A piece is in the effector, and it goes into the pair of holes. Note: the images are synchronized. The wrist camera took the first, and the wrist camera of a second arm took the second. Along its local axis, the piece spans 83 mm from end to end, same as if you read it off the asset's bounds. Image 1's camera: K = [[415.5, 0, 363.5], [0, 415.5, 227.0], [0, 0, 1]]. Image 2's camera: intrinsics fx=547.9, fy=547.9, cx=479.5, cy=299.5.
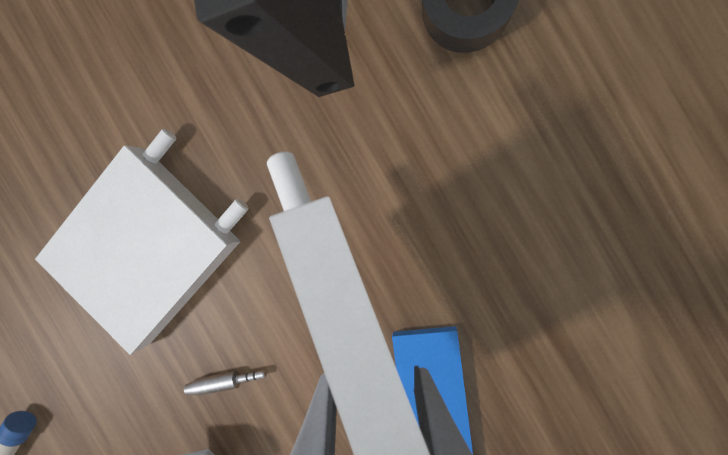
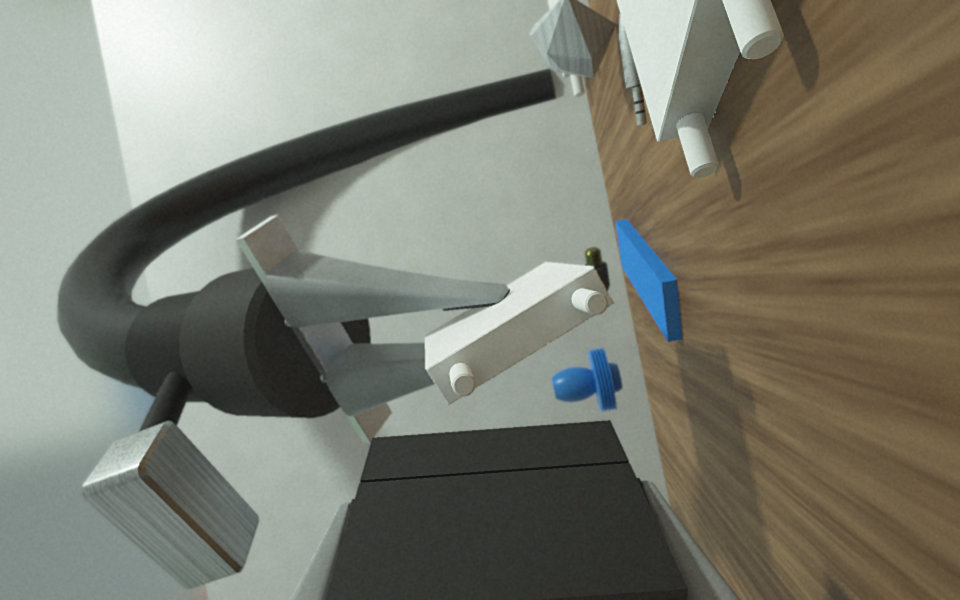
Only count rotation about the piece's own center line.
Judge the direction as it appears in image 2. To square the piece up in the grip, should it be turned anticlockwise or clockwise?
Clockwise
